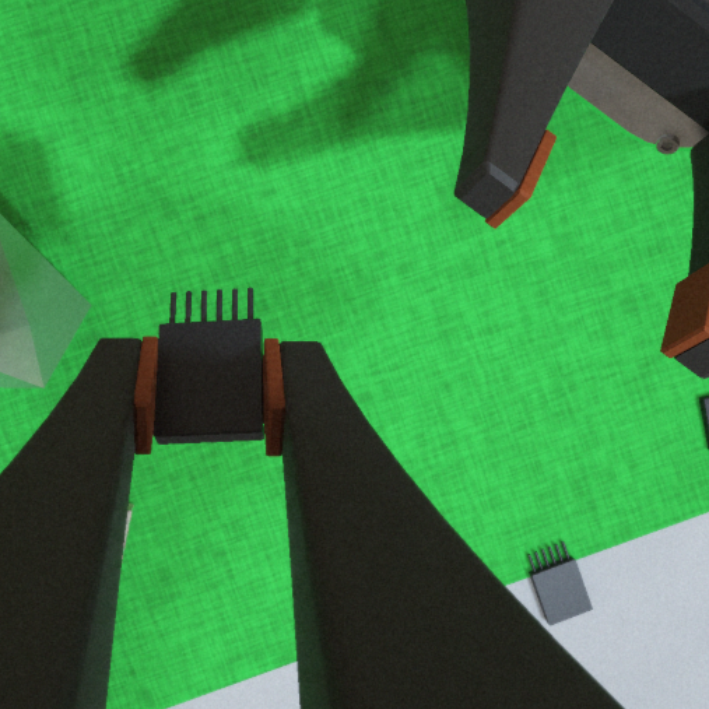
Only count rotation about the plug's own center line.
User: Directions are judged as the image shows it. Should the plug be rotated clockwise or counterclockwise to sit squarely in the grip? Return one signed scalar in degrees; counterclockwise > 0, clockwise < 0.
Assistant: -9
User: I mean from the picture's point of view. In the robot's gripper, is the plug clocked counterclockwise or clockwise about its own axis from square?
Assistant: Counterclockwise
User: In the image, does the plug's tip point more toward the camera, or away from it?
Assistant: Away
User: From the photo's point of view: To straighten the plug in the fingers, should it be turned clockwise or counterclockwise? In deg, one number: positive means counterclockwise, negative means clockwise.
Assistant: -9
